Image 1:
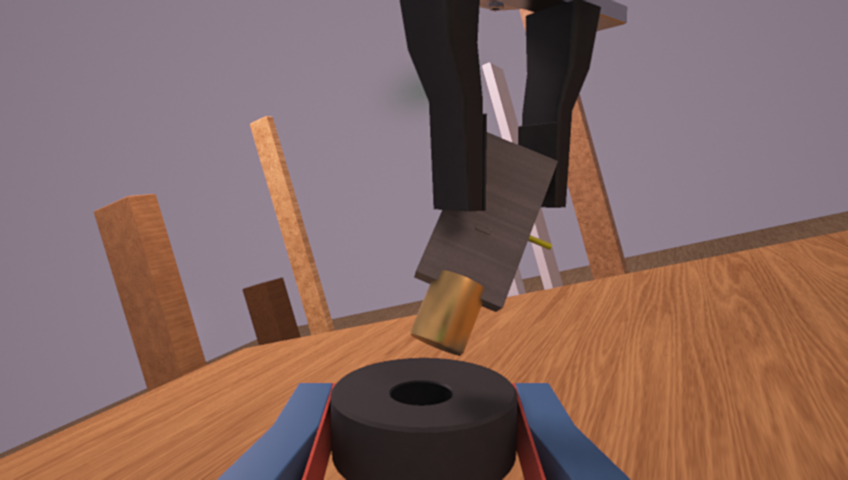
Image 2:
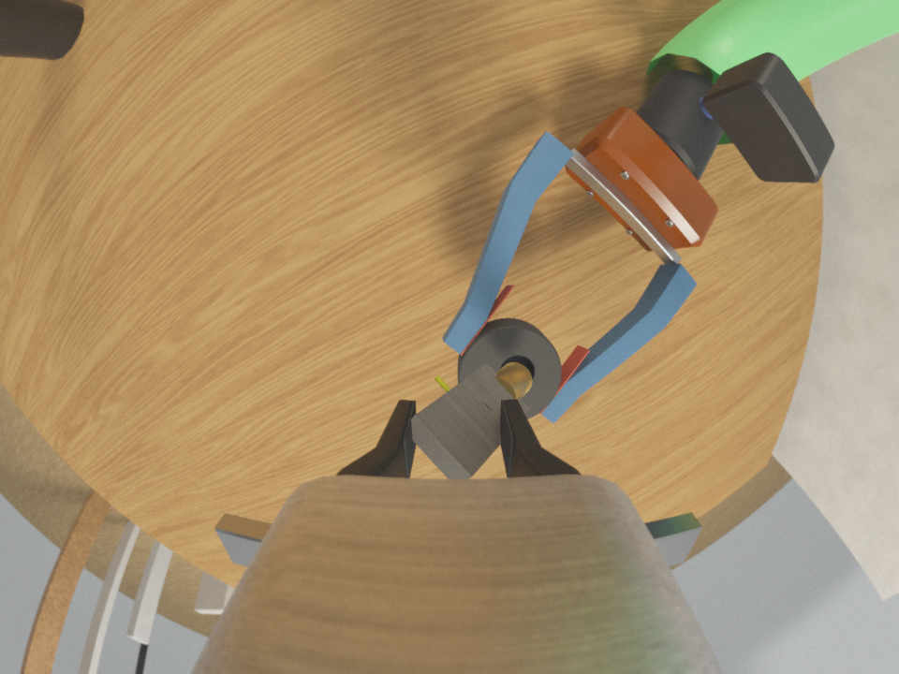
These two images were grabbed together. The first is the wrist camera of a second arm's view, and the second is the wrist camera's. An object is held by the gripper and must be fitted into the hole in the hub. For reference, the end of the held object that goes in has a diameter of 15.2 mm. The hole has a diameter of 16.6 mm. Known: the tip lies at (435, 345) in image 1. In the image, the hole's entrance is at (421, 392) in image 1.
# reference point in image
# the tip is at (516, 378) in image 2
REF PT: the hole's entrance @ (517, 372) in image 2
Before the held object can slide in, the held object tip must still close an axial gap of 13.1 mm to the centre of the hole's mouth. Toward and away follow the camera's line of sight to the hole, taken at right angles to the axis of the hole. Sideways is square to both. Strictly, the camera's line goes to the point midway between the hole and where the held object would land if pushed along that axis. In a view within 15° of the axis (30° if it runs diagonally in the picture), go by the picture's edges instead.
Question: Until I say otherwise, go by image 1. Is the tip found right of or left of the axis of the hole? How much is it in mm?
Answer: 4 mm right
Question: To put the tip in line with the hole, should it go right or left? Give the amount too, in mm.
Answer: 4 mm left
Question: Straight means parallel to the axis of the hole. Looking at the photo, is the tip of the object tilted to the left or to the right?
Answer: To the left.
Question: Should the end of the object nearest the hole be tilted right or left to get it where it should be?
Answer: right
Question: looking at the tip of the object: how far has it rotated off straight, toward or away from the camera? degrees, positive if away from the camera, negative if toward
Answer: -23°
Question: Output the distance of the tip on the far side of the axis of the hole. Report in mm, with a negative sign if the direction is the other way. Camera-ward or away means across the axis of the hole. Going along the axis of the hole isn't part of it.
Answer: 0
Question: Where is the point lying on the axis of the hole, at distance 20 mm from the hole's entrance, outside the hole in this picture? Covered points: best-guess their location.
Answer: (421, 318)
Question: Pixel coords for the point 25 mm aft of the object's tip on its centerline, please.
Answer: (469, 260)
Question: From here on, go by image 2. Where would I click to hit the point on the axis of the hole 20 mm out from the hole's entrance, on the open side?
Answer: (524, 390)
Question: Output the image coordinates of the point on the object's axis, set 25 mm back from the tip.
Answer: (490, 402)
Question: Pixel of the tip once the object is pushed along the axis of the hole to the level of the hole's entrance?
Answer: (512, 367)
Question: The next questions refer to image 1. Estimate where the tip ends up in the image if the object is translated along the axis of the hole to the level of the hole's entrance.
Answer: (435, 393)
